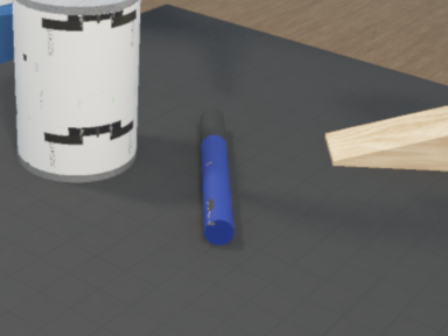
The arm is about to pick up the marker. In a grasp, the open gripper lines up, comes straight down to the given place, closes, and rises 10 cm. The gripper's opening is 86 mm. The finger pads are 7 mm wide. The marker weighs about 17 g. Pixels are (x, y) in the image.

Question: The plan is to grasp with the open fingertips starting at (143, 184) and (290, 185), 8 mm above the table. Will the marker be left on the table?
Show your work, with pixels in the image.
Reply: Way in: clear.
The fingers overlap it by 8 mm from their tips.
Width at the pads: 15 mm
Once gripped, the pads press on it about 5° from head-on.
Weight: about 17 g
Center of mass: (215, 169), 19 mm horizontally from the middle of where it's gripped
The pads can hold that.
Answer: No.
